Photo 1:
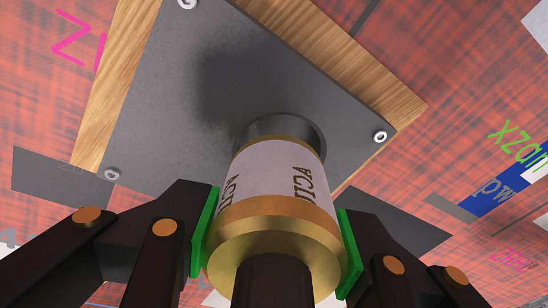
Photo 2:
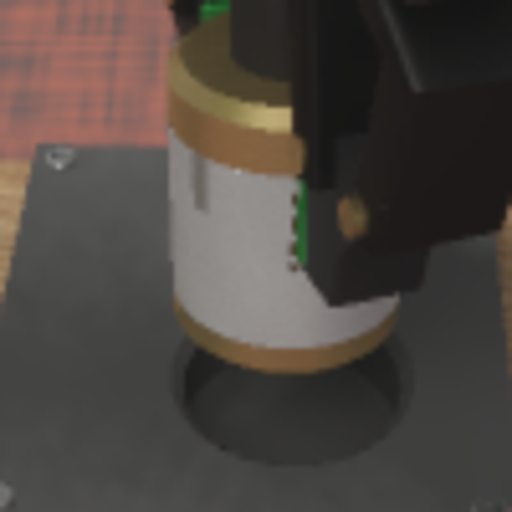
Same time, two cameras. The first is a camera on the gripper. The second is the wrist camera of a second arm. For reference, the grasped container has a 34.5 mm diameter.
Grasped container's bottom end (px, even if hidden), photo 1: [276, 173]
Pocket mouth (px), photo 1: [279, 155]
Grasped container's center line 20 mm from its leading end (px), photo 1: [275, 210]
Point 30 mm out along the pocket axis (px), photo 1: [288, 209]
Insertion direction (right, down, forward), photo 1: [-0.07, -0.56, 0.82]
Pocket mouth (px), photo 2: [292, 374]
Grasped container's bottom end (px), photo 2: [286, 313]
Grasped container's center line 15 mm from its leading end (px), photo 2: [288, 228]
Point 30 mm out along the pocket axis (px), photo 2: [297, 224]
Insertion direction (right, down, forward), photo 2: [-0.01, 0.59, 0.81]
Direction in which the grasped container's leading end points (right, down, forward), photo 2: [-0.02, 0.68, 0.73]
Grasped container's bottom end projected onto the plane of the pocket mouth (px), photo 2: [284, 366]
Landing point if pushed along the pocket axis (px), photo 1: [274, 155]

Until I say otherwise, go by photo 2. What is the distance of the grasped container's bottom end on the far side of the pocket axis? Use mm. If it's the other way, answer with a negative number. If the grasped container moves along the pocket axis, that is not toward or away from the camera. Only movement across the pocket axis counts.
2

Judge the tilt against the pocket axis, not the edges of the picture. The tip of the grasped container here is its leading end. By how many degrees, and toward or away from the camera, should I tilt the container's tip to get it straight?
7 degrees, away from the camera.
